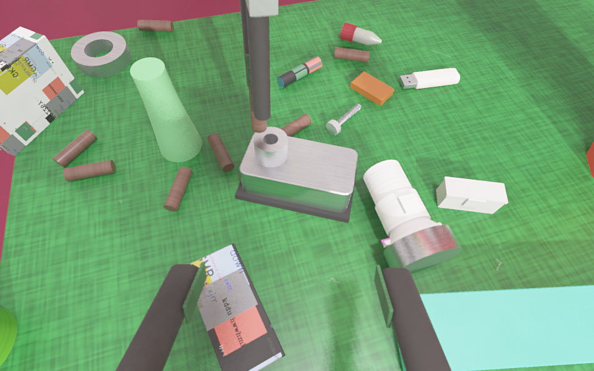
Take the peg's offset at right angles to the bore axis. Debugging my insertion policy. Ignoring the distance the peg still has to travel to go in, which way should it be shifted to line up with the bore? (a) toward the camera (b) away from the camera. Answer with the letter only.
a
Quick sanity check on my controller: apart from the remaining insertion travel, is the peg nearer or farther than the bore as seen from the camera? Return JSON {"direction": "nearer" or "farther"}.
{"direction": "farther"}
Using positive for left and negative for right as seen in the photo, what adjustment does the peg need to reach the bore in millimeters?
-7 mm
